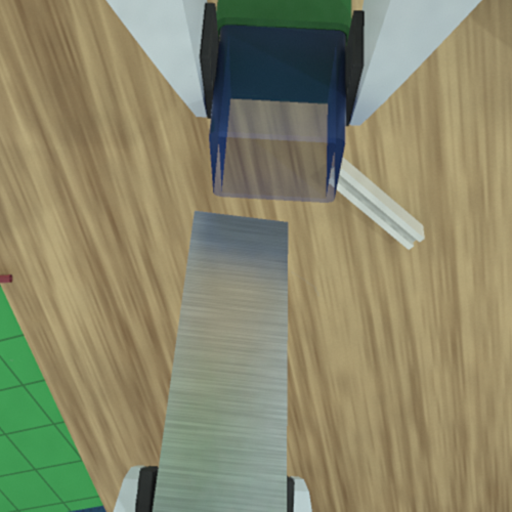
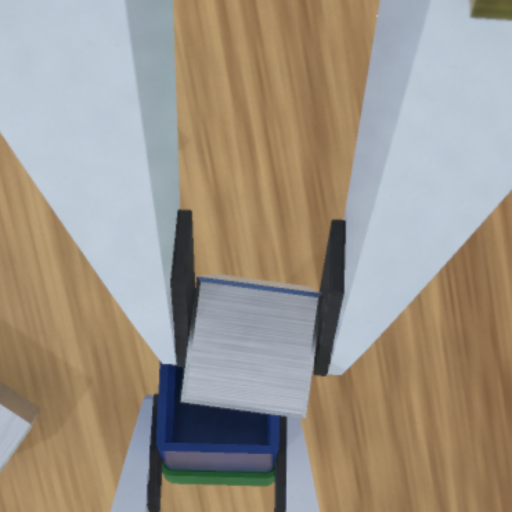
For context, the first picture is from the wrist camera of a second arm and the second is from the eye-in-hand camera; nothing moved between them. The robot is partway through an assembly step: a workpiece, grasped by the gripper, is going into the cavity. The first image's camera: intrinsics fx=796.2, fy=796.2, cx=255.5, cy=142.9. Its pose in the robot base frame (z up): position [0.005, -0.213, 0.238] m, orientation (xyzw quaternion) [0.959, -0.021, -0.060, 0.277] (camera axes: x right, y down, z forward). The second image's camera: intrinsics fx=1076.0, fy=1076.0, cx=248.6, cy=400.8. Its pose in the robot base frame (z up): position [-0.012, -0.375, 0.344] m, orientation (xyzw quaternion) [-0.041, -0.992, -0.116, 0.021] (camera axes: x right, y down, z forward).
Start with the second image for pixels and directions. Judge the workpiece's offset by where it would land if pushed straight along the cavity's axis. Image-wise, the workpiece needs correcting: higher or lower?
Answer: Lower
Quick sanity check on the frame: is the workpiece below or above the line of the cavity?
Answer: Above
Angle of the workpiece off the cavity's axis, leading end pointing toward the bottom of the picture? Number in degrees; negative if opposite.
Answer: -19
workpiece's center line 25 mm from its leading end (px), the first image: (229, 331)
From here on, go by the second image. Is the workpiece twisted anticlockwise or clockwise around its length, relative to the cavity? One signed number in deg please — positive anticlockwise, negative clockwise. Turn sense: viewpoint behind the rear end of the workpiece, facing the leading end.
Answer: -6
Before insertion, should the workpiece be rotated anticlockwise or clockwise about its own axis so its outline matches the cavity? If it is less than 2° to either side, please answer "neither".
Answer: anticlockwise
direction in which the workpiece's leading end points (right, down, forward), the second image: [0.01, -0.12, 0.99]
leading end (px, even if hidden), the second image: (255, 325)
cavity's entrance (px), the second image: (219, 392)
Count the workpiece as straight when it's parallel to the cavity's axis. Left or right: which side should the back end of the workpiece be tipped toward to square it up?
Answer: Right
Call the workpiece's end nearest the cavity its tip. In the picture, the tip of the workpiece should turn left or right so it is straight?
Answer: left
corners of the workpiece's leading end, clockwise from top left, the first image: (198, 211), (284, 221), (271, 279), (191, 269)
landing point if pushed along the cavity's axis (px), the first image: (240, 194)
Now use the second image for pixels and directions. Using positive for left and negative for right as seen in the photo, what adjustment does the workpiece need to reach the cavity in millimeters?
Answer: +9 mm
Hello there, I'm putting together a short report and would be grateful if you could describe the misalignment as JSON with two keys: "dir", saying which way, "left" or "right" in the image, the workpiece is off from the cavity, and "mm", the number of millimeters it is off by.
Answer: {"dir": "right", "mm": 9}
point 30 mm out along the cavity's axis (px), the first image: (268, 291)
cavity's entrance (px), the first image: (275, 169)
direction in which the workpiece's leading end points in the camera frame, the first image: [0.04, -0.62, 0.78]
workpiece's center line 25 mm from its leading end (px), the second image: (254, 331)
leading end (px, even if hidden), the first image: (236, 246)
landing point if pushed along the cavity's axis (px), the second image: (254, 341)
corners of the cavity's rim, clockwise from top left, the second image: (169, 340), (272, 343), (270, 445), (164, 442)
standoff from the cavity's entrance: 14 mm
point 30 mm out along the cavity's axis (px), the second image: (217, 362)
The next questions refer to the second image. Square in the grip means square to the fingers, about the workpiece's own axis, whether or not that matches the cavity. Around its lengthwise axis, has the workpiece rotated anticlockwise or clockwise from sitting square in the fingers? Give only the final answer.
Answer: clockwise
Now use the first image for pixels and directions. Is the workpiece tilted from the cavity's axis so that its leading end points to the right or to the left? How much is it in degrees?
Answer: 1° left
